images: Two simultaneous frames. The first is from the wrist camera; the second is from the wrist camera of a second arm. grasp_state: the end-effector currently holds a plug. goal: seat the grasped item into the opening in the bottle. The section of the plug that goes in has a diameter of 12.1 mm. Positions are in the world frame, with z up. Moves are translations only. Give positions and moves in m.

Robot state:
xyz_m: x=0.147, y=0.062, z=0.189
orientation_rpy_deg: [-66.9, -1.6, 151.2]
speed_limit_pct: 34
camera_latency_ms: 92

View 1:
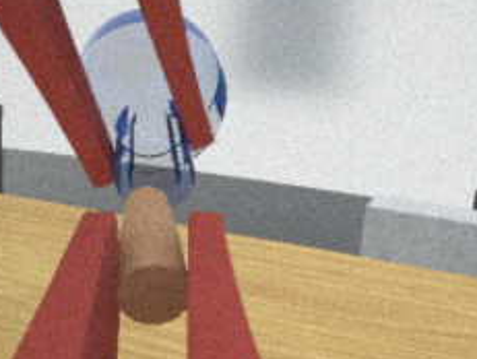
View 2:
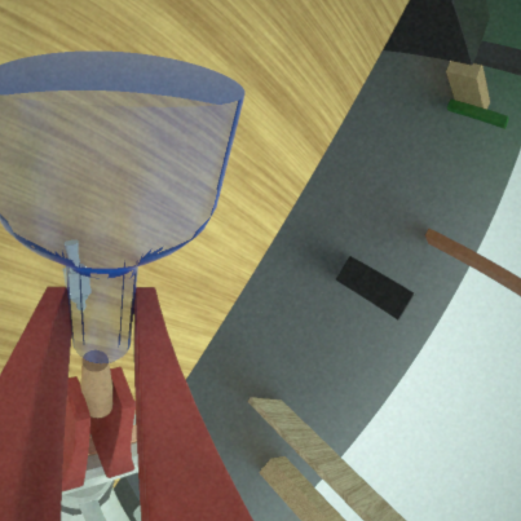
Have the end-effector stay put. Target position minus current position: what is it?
x=0.000, y=0.000, z=0.000
